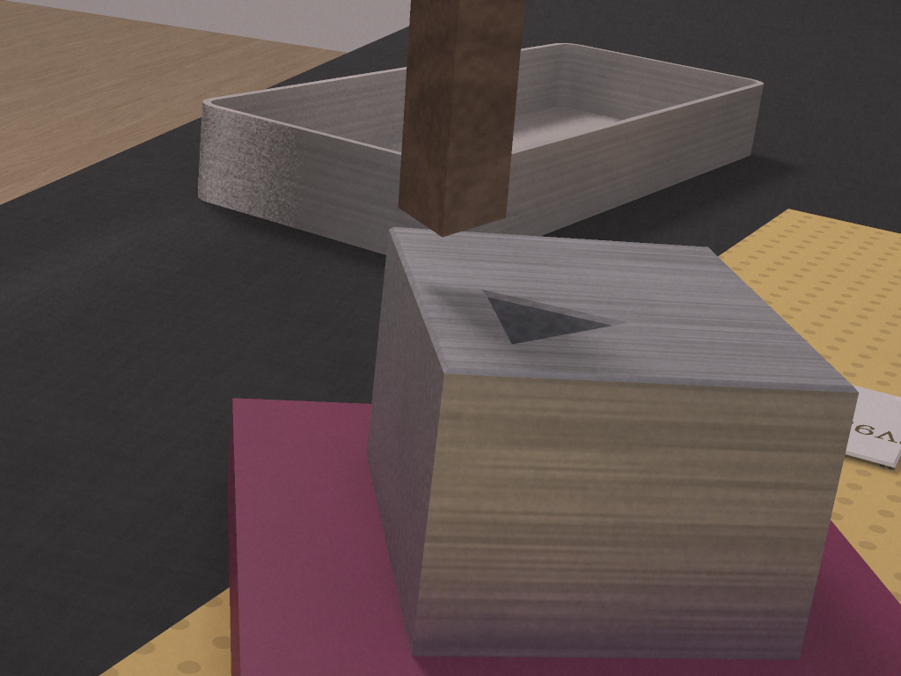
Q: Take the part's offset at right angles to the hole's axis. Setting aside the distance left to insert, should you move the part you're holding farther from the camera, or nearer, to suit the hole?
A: Nearer
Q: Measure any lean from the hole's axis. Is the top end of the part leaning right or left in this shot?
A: Left.
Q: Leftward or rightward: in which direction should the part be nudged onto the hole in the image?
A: Rightward
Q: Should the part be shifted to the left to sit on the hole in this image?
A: No
